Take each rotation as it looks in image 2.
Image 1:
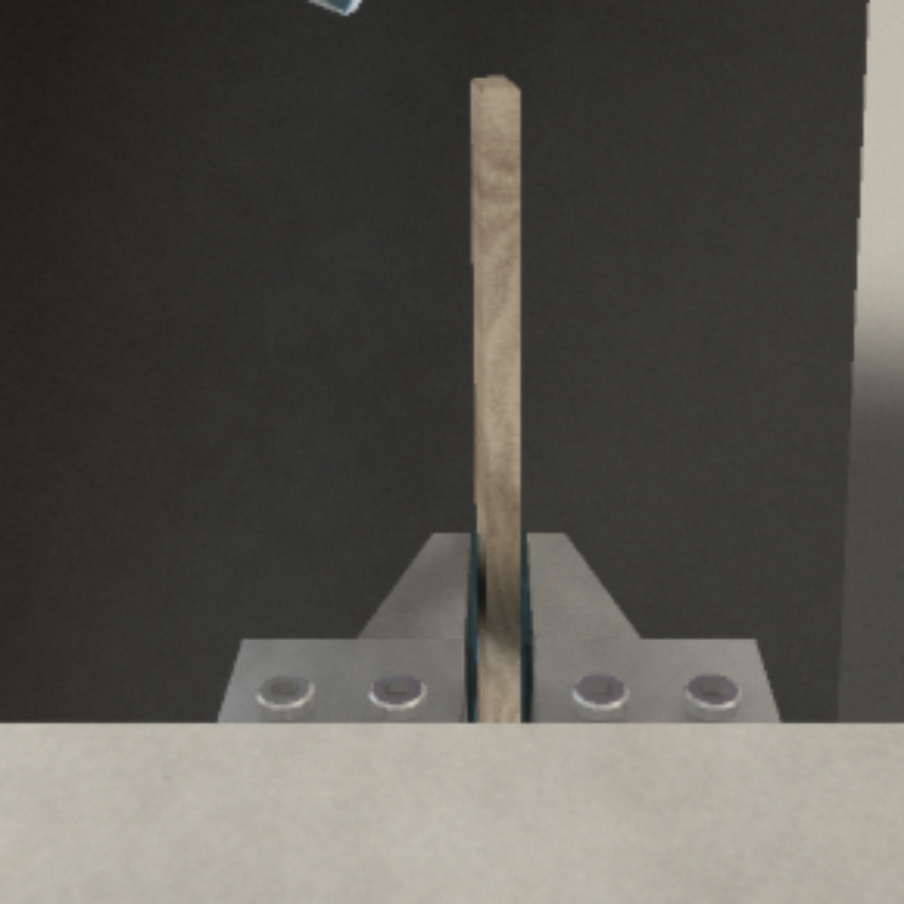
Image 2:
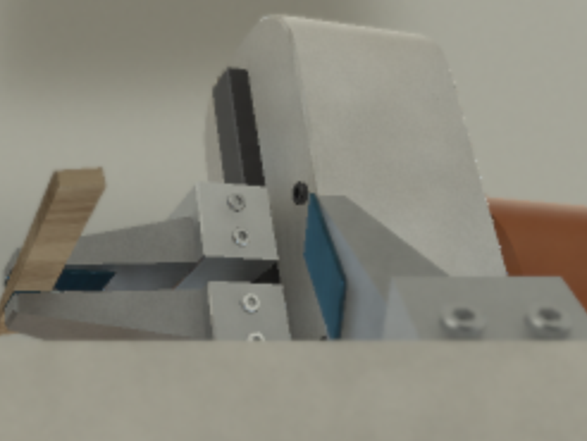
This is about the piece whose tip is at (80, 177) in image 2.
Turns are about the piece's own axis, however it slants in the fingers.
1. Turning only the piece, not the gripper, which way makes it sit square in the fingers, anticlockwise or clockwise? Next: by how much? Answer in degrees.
7.7 deg clockwise

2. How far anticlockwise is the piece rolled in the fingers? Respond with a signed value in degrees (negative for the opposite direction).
7.7
